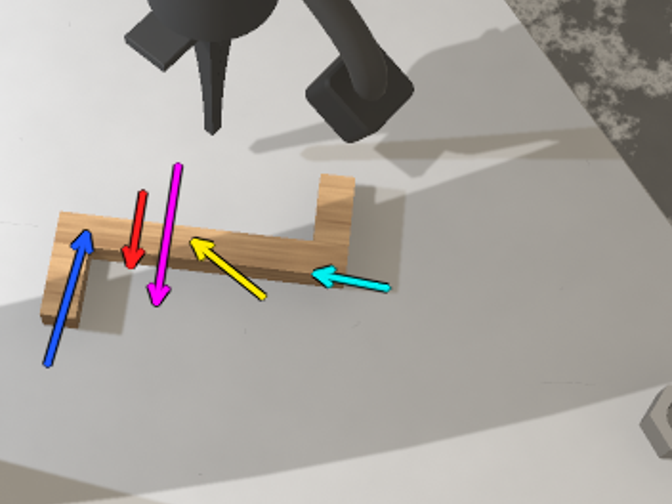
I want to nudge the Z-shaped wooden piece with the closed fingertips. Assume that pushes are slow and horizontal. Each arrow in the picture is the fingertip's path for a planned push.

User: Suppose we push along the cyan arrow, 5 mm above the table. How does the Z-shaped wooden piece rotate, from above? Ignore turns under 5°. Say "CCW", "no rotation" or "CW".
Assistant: no rotation
